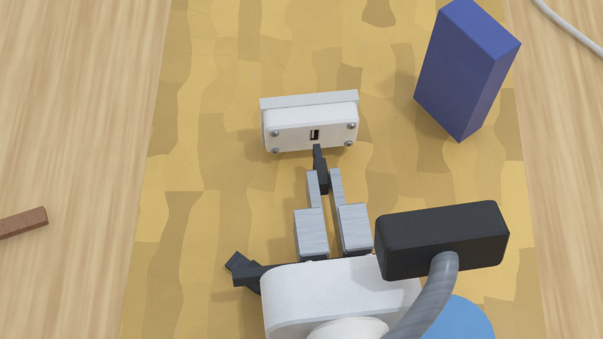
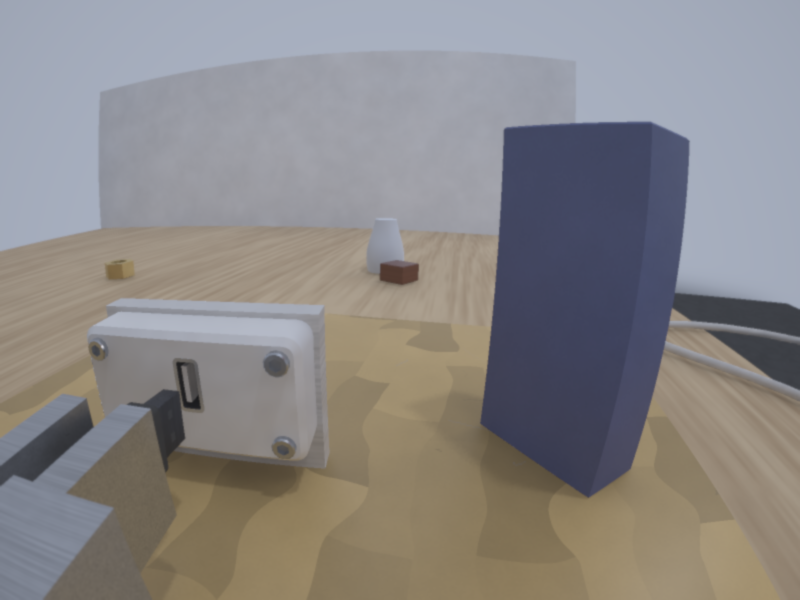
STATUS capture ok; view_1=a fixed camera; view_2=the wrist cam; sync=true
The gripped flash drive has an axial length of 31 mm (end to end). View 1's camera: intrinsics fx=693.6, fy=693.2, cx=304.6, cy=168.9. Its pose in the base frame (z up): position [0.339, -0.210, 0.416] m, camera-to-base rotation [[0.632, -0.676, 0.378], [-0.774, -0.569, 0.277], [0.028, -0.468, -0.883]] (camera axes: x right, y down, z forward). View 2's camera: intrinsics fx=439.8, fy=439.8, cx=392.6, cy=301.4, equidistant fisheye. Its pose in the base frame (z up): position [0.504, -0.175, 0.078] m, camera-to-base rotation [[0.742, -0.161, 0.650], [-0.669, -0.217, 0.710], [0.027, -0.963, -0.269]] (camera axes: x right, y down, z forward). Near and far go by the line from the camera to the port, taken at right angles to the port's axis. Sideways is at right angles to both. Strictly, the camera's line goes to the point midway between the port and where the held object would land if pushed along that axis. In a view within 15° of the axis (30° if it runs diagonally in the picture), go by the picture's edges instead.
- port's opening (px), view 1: [314, 135]
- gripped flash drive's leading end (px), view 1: [316, 149]
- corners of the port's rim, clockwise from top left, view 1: [310, 130], [318, 129], [317, 139], [310, 140]
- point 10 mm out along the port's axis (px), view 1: [316, 148]
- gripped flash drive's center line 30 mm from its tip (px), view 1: [323, 188]
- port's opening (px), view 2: [188, 386]
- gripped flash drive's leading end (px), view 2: [174, 414]
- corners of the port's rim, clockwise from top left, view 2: [175, 361], [194, 362], [201, 409], [183, 407]
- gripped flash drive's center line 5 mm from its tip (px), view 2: [164, 423]
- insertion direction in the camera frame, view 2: [0.02, -0.27, 0.96]
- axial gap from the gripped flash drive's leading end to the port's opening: 8.8 mm
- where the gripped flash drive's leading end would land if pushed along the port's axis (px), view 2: [190, 396]
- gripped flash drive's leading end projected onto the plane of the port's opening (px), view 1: [314, 137]
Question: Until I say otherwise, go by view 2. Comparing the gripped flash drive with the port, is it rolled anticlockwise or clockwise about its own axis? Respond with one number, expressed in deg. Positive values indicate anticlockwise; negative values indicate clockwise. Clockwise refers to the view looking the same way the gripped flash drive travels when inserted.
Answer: 0
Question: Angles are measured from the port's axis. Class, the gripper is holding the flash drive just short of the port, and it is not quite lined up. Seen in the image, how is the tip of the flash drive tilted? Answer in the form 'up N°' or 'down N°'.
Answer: down 4°
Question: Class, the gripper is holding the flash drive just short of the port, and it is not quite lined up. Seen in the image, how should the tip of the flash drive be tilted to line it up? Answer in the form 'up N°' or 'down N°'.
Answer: up 4°
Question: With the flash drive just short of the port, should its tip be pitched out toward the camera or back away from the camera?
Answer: Out toward the camera
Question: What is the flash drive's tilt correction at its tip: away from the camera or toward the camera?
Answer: The tip needs 5° toward the camera.
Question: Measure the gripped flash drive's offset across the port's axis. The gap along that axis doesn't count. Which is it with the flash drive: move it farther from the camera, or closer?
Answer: Move it closer to the camera, 2.1 mm.
